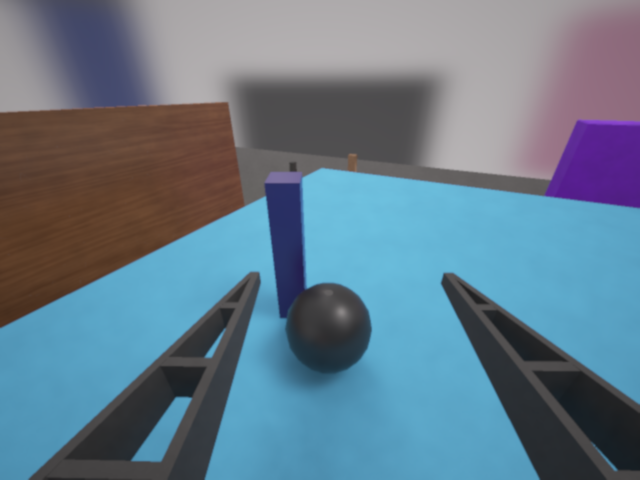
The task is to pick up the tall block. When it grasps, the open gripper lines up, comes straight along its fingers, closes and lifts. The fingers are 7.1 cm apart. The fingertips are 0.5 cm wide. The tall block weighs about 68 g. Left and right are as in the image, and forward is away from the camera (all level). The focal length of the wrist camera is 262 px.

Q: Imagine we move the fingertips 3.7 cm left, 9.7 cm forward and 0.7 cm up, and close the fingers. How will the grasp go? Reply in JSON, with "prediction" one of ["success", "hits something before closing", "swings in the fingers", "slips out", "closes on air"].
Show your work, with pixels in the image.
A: Open fingertips: [233, 184] and [334, 184]
Their height above the table: 11.6 cm
Way in: clear.
The fingers overlap it by 1.4 cm from their tips.
Width at the pads: 2.3 cm
Once gripped, the pads press on it head-on.
Weight: about 68 g
Center of mass: [289, 251]
The pads can hold that.
Answer: {"prediction": "success"}
